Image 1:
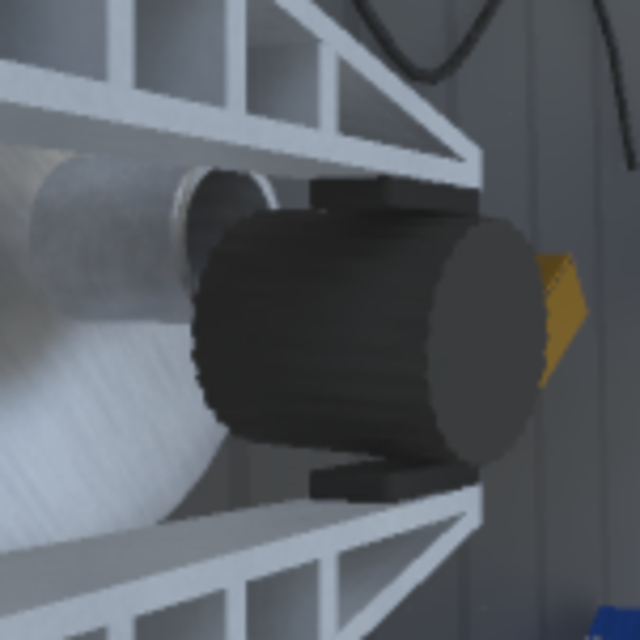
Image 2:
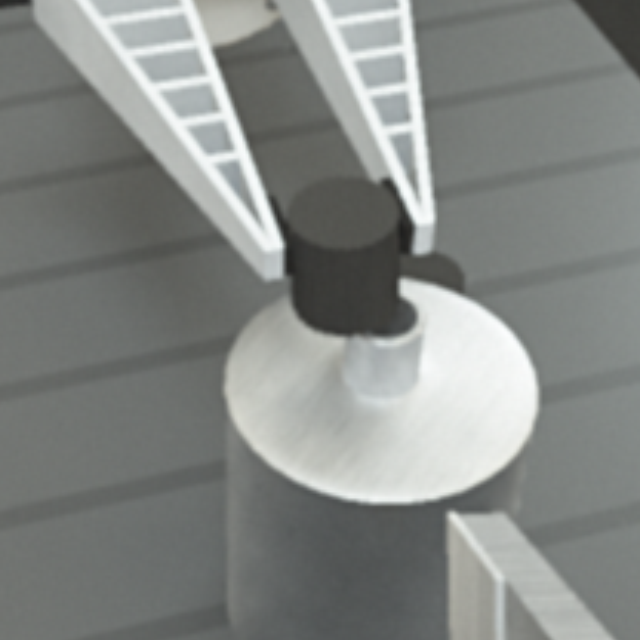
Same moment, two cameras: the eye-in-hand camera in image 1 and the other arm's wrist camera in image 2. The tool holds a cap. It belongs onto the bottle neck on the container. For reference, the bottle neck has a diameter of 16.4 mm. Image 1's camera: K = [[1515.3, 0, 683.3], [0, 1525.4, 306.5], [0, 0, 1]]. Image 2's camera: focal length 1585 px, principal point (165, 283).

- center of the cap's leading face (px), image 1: (268, 325)
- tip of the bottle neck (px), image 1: (231, 236)
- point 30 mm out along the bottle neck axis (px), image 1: (516, 230)
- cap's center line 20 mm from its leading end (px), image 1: (457, 339)
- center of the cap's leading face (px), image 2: (345, 299)
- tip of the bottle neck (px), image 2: (385, 314)
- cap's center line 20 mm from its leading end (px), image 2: (343, 225)
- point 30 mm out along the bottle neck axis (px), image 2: (395, 202)
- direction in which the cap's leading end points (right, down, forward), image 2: [0.09, 0.73, 0.68]
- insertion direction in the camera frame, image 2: [0.03, 0.73, 0.69]
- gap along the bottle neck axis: 5 mm
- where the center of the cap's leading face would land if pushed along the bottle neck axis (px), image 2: (344, 317)
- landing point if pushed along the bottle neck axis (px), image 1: (223, 325)
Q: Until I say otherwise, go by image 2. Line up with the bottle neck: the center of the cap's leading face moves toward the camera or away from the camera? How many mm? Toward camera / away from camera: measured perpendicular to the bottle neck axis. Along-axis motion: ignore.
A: away, 2 mm
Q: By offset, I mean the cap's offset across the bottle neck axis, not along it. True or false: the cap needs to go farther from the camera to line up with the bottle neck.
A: True
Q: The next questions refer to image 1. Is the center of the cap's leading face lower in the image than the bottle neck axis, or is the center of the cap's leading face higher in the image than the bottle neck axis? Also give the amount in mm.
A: lower, 8 mm
